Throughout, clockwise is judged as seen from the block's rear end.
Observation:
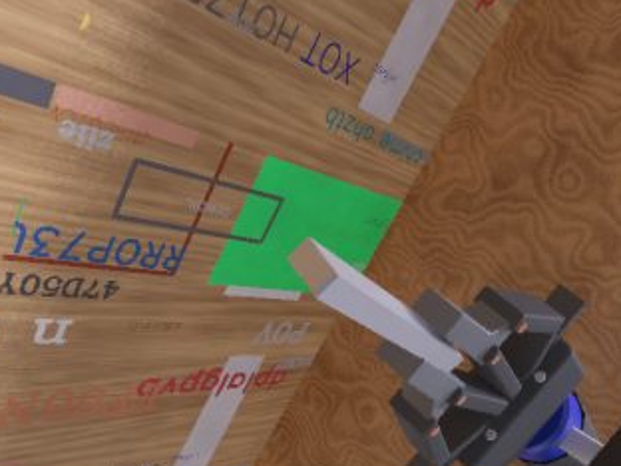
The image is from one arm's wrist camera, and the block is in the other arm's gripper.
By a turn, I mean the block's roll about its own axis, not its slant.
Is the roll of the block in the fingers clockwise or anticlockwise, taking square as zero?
anticlockwise
